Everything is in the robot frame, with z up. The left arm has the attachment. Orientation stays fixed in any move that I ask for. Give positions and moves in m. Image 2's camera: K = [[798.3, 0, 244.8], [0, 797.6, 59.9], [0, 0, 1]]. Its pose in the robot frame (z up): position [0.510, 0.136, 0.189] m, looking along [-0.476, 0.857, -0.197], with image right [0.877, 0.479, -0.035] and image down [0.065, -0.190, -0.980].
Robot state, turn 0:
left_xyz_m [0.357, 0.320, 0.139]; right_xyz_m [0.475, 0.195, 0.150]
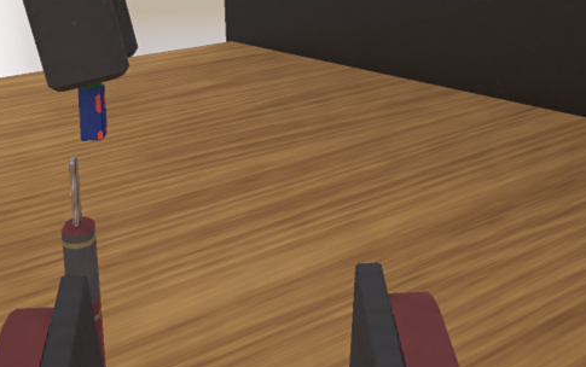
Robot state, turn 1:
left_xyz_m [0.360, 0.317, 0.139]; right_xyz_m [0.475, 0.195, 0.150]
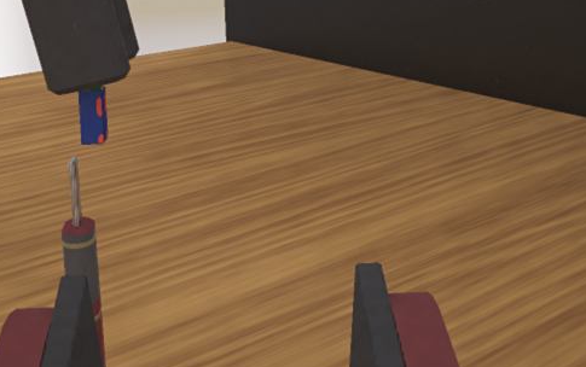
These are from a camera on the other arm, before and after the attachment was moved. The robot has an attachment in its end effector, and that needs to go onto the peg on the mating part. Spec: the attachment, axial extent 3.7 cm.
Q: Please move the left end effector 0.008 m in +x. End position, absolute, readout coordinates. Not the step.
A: [0.368, 0.317, 0.139]
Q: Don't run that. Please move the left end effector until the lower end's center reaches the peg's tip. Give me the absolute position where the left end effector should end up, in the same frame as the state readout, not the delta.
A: [0.355, 0.313, 0.134]
